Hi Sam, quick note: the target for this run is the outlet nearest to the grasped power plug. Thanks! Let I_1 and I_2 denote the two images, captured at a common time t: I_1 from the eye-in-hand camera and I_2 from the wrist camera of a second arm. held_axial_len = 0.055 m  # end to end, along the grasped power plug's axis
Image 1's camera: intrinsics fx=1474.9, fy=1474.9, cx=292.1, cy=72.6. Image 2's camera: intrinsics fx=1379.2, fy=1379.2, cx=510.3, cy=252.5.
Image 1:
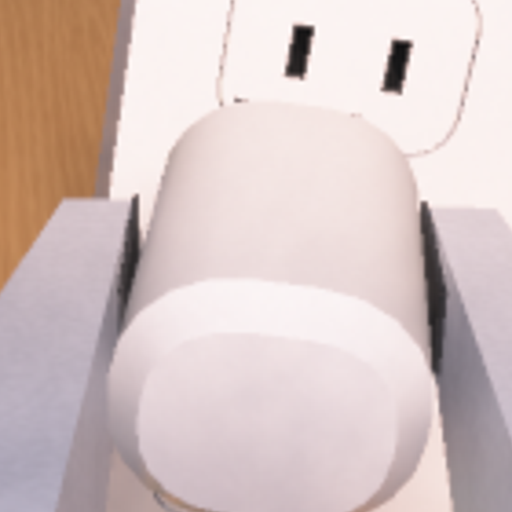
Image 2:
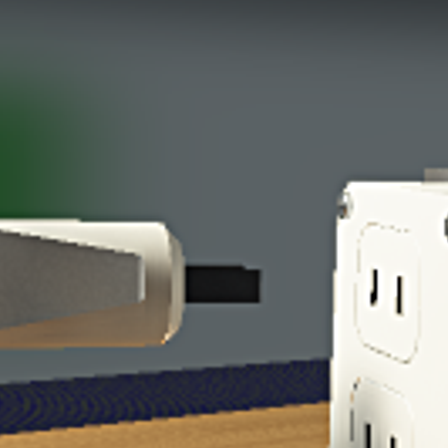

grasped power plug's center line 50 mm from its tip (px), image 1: [270, 395]
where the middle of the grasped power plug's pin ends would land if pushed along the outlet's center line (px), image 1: [290, 43]
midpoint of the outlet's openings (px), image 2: [386, 291]
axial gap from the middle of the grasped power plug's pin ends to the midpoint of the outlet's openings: 2.52 cm
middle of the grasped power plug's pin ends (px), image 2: [252, 283]
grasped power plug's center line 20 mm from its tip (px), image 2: [148, 283]
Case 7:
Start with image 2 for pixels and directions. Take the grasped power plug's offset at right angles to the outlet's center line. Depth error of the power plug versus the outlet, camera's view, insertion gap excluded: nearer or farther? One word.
farther
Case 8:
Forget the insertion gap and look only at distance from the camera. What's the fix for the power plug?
Move it toward the camera.
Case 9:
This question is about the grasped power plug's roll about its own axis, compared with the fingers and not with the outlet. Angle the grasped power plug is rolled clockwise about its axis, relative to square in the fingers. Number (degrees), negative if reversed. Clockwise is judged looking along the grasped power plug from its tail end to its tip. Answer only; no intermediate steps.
5
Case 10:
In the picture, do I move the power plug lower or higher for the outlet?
Move it lower in the picture.
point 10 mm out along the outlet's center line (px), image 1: [352, 91]
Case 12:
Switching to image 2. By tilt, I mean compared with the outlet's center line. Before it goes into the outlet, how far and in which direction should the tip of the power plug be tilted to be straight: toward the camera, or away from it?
4° away from the camera
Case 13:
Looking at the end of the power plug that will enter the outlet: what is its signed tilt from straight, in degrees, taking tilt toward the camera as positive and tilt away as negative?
4°
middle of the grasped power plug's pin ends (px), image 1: [294, 130]
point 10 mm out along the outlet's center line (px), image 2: [339, 292]
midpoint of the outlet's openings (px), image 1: [348, 59]
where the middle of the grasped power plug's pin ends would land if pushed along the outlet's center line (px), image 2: [371, 282]
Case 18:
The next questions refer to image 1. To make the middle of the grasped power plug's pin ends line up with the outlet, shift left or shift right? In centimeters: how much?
right, 0.71 cm
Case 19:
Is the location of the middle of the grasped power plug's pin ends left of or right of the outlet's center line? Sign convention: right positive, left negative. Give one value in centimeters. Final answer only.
-0.71
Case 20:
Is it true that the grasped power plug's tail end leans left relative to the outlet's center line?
yes
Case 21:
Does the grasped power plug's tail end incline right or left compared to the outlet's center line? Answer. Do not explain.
left
